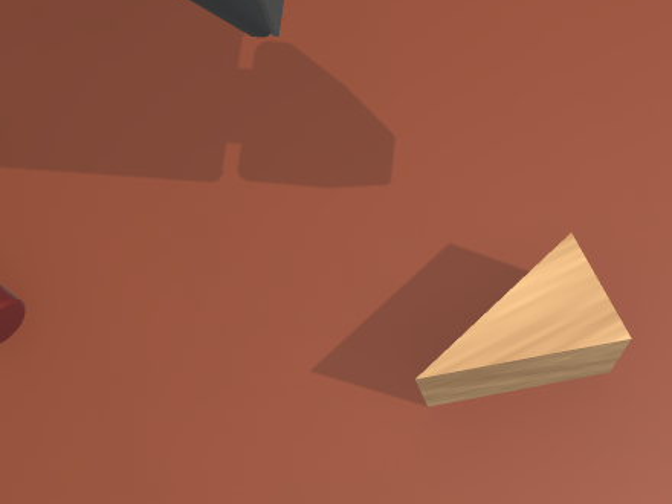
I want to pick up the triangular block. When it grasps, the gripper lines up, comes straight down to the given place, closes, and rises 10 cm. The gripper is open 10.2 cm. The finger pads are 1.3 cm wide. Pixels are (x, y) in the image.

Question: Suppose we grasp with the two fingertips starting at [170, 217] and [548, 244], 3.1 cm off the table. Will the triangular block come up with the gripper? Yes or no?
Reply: No
